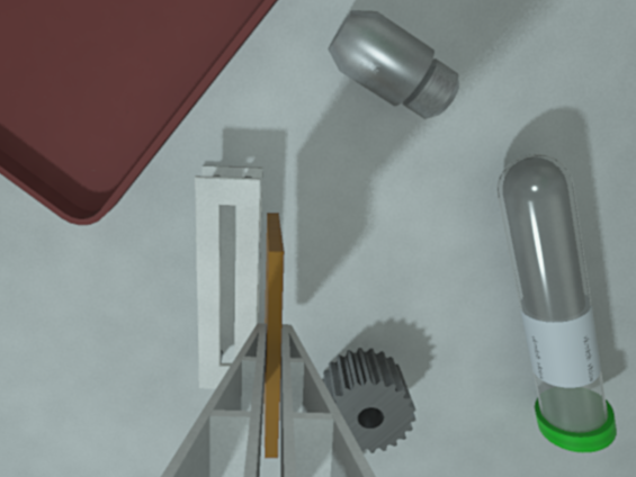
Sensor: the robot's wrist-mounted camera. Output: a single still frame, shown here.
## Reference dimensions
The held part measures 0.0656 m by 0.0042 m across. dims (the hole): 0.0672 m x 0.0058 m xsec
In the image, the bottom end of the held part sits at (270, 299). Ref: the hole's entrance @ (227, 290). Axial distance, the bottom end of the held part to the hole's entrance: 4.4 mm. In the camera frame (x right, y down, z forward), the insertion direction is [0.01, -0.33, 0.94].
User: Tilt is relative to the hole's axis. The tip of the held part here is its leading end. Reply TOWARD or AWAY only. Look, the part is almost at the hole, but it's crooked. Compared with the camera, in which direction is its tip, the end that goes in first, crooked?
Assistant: AWAY
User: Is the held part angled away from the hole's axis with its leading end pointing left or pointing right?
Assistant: left
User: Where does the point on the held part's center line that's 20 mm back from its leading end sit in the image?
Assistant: (272, 325)
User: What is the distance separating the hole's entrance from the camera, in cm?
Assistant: 18.0 cm
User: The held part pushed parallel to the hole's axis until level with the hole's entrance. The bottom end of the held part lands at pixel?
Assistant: (271, 293)
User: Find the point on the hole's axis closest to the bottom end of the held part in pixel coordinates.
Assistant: (226, 296)
